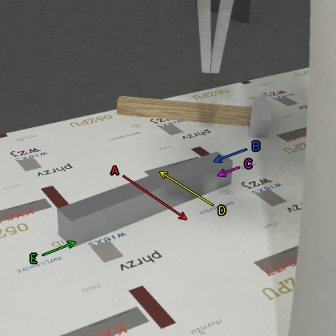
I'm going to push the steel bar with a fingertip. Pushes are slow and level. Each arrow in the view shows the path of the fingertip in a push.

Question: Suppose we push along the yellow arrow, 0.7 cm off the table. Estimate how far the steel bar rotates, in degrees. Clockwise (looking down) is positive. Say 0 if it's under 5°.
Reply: -35
